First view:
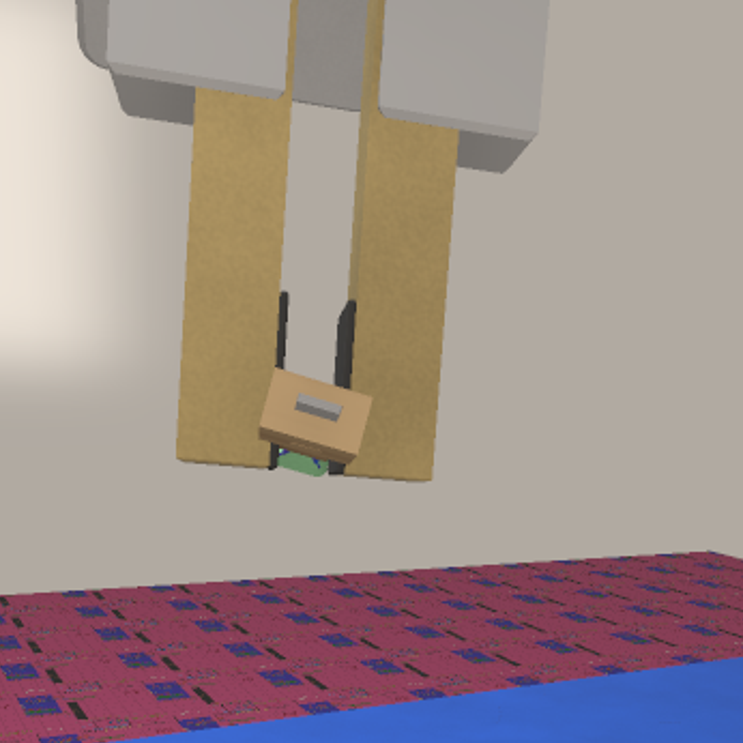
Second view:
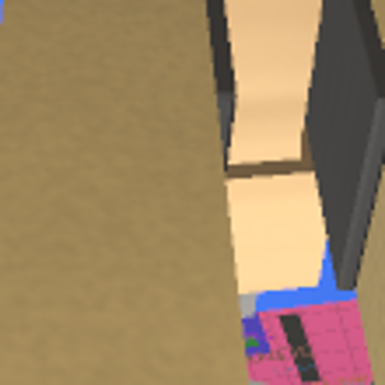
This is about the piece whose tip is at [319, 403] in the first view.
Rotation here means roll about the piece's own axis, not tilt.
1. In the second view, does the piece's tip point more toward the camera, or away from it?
Away

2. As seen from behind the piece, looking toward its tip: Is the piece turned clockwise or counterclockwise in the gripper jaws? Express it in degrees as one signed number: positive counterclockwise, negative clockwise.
11

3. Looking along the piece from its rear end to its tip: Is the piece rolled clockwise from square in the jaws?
No
